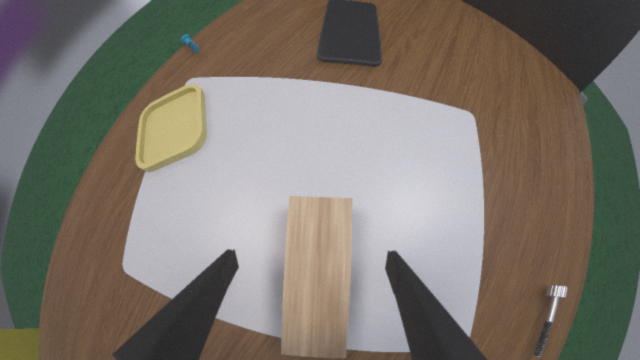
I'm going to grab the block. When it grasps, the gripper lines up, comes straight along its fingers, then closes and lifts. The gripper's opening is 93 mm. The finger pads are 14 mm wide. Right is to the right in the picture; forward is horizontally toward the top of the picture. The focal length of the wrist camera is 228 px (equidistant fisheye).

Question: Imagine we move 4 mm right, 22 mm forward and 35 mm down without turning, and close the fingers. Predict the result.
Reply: It's held firmly, and lifts cleanly.
